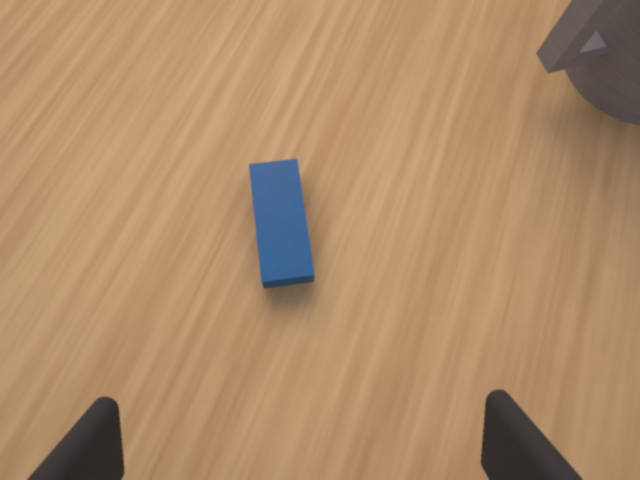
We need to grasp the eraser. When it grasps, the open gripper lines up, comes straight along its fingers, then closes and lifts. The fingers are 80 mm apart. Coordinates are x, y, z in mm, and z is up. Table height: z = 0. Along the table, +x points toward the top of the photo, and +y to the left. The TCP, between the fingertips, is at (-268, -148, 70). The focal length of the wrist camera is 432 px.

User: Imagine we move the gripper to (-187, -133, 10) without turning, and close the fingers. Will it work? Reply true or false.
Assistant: true

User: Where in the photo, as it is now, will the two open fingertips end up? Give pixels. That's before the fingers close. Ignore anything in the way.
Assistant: (173, 209) and (367, 208)

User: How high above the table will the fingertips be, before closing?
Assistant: 10 mm

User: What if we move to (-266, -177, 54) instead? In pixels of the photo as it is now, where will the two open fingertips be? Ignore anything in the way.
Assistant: (263, 425) and (565, 419)
